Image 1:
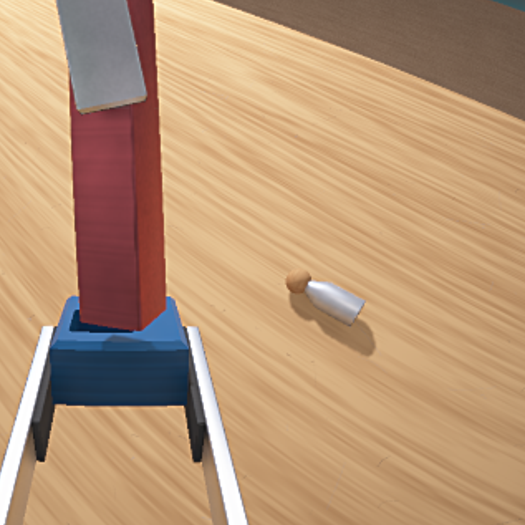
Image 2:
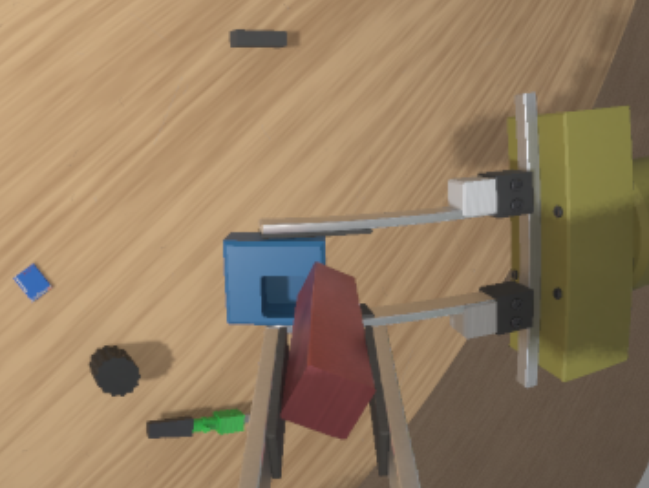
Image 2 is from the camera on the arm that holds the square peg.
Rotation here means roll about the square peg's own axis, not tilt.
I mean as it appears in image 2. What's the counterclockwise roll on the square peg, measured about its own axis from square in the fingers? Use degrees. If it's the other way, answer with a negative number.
-26
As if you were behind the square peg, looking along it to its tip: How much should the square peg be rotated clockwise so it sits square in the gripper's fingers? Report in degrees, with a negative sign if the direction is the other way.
-26
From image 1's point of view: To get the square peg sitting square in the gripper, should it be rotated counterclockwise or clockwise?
counterclockwise
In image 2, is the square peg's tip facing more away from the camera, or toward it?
away
